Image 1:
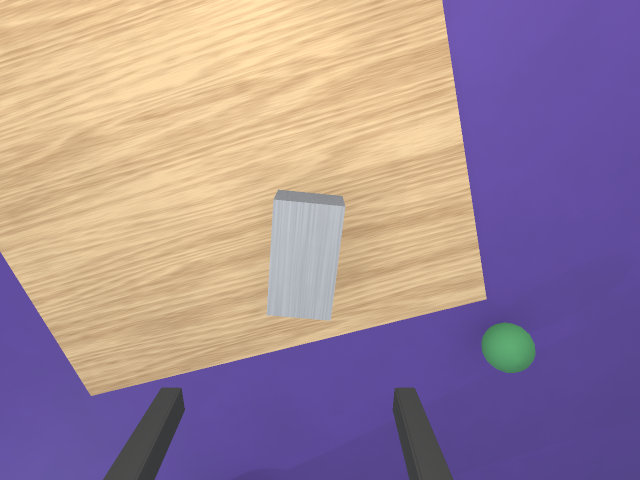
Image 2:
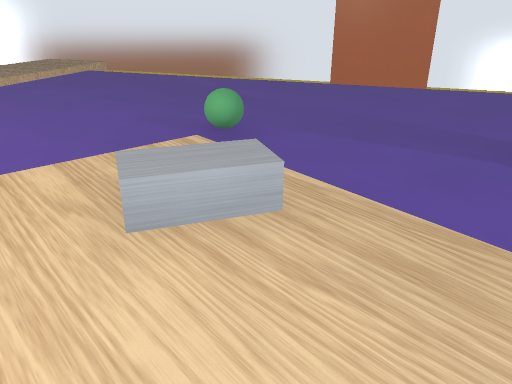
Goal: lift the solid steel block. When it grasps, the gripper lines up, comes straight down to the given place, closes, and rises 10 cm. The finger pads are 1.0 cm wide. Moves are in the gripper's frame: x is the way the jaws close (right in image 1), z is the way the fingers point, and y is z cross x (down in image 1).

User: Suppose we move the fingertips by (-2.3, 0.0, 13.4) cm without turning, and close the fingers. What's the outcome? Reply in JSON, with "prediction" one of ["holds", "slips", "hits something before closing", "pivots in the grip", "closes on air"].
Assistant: {"prediction": "hits something before closing"}

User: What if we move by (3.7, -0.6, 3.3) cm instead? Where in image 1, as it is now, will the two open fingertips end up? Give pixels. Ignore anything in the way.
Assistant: (296, 329) and (467, 329)

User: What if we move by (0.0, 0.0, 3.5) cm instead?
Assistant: (211, 338) and (378, 338)

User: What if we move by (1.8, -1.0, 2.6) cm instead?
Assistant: (246, 329) and (426, 329)

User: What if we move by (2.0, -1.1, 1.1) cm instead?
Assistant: (246, 352) and (445, 352)

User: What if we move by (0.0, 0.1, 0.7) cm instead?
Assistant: (190, 385) and (389, 385)

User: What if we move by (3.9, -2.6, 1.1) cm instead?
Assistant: (298, 315) and (505, 315)

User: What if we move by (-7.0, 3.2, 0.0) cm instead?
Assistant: (5, 466) and (200, 466)
